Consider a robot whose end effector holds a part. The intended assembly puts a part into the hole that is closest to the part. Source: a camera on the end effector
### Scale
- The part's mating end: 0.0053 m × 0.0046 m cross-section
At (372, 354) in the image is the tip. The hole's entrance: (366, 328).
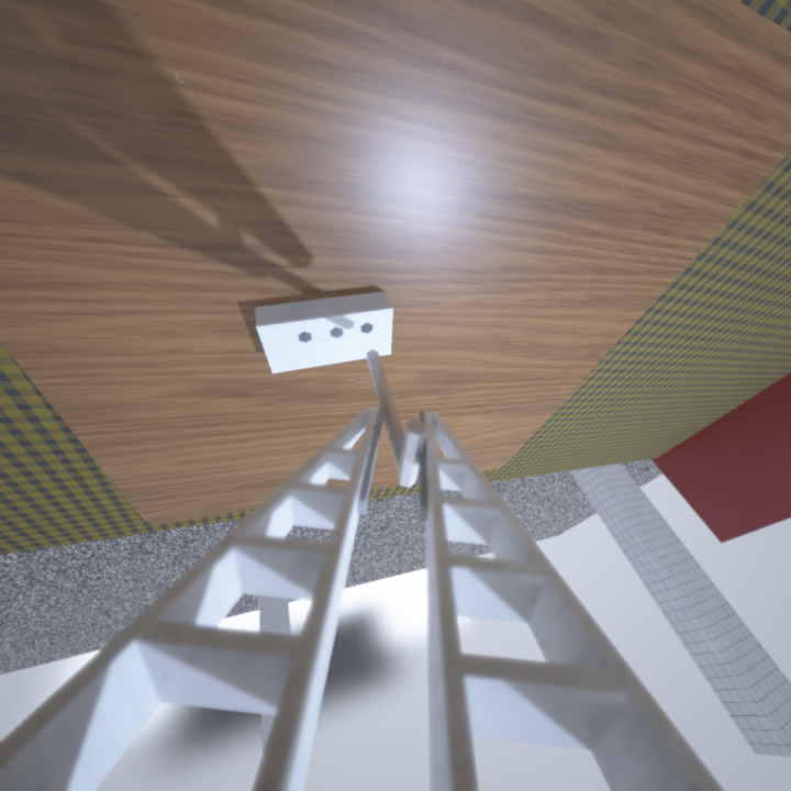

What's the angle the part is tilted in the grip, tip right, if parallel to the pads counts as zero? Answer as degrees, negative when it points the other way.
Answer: -17
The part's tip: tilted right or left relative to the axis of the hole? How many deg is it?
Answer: 1 degree right
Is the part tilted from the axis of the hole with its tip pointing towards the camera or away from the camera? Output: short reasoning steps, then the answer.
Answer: If it were straight, the part would be seen about 45° from end-on
It's seen about 38° from end-on
Its tail end leans 45 - 38 = 7° towards the camera, so its tip points away from the camera
So: away
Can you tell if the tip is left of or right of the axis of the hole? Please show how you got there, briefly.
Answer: Tip at (372, 354), hole at (366, 328)
Gap along the axis ≈ 14.9 mm
Pushed straight in, it lands at (364, 330)
Its miss has a component of 3.3 px left
Scale that way ≈ 2.33 px/mm
Offset = 3.3 / 2.33 = 1.4 mm
So: left
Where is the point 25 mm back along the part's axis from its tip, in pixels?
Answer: (384, 396)
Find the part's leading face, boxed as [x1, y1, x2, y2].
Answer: [366, 348, 377, 359]
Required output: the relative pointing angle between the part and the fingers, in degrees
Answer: 25
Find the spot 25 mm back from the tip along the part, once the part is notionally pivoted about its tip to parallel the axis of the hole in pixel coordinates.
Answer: (387, 401)
